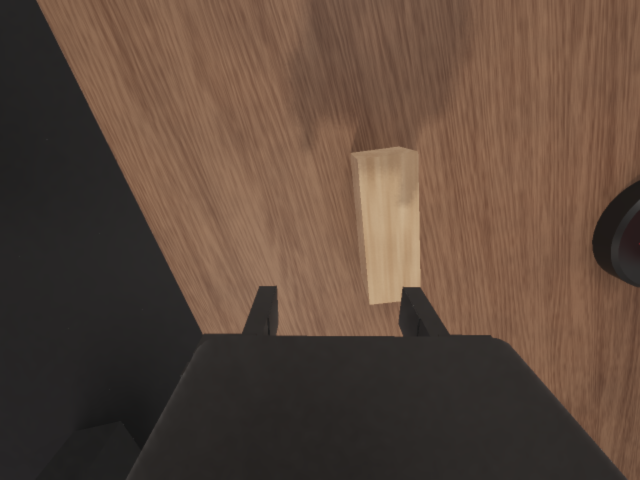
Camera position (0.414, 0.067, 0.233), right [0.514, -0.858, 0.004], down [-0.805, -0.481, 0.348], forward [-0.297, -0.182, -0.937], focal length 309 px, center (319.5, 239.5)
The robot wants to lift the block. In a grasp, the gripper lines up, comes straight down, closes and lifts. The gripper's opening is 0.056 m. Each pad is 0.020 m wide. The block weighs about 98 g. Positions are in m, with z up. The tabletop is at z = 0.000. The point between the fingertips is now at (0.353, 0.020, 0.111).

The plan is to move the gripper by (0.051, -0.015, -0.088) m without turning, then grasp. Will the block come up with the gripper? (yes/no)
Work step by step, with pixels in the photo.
Open fingertips: (348, 189) and (430, 190)
Their height above the table: 0.024 m
Way in: clear.
The fingers overlap it by 0.022 m from their tips.
Width at the pads: 0.036 m
Once gripped, the pads press on it head-on.
Weight: about 98 g
Center of mass: (384, 224), 0.025 m horizontally from the middle of where it's gripped
The pads can hold that.
Answer: yes

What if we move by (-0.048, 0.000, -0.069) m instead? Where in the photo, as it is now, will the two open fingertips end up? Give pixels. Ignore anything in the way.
(258, 301) and (336, 301)

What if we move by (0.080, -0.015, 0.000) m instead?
(409, 169) and (552, 170)

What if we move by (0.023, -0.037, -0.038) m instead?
(361, 267) and (459, 268)

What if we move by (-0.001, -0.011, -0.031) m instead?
(302, 284) and (402, 285)

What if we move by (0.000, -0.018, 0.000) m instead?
(311, 321) and (431, 322)

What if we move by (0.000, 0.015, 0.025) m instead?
(233, 323) and (383, 324)

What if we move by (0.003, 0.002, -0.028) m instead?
(284, 270) and (388, 270)

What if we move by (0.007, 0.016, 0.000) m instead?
(252, 277) and (379, 278)
